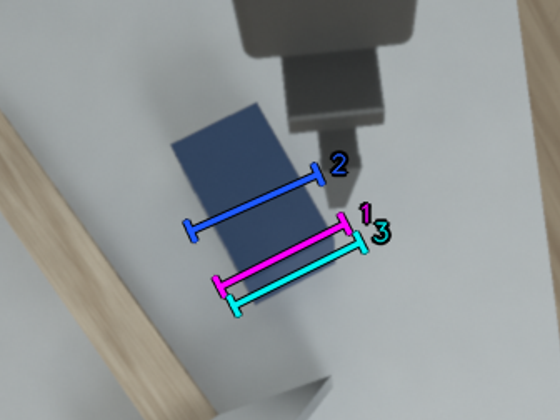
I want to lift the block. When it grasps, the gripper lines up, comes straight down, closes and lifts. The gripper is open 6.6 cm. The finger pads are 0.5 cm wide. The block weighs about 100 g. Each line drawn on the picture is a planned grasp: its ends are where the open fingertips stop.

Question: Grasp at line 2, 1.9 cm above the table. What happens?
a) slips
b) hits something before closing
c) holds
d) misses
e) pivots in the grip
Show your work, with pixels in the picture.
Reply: Open fingertips: (190, 231) and (318, 174)
Way in: clear.
The fingers overlap it by 1.5 cm from their tips.
Width at the pads: 4.4 cm
Once gripped, the pads press on it head-on.
Weight: about 100 g
Center of mass: (255, 206), 0.2 cm horizontally from the middle of where it's gripped
The pads can hold that.
Answer: c
